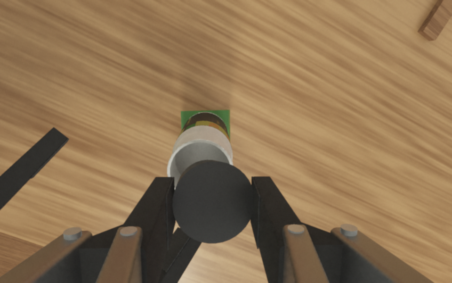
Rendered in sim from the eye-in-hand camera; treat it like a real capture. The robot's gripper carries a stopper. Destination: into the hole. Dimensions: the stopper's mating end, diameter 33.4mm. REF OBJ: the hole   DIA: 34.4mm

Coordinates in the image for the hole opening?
[200, 172]
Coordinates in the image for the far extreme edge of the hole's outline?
[198, 200]
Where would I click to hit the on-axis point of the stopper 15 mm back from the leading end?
[211, 197]
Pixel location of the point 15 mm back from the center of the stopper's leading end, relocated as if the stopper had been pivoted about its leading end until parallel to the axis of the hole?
[207, 202]
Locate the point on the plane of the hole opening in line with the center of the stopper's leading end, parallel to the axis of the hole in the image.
[208, 177]
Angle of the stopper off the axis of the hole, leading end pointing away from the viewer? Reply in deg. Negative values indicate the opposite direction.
10
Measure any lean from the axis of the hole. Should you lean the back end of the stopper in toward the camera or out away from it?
away
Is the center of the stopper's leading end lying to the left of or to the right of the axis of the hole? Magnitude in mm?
right, 4.6 mm
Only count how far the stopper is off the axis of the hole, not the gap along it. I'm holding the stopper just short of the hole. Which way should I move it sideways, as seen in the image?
Left.
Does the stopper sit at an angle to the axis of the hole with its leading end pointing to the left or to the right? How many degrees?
left, 6°
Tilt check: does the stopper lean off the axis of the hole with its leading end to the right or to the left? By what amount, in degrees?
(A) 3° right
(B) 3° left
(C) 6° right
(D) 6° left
D
